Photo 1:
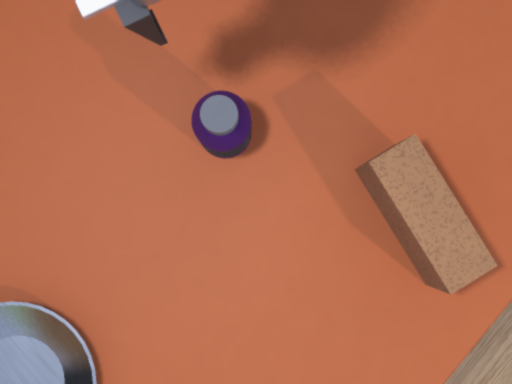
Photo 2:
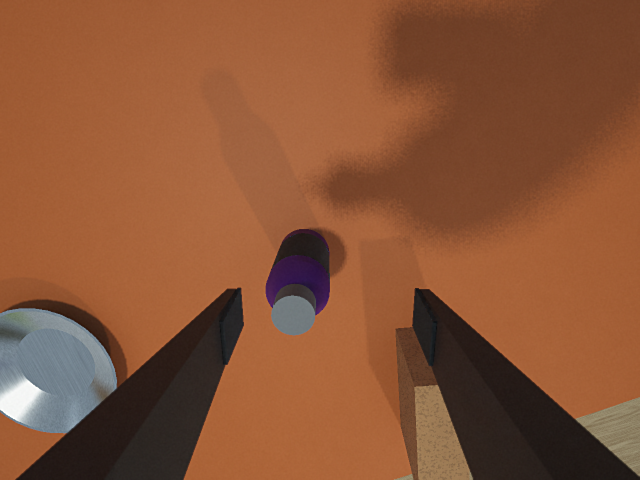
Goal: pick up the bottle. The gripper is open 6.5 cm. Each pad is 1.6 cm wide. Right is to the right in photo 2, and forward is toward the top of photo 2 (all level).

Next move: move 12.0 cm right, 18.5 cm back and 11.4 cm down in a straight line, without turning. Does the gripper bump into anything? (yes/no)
no
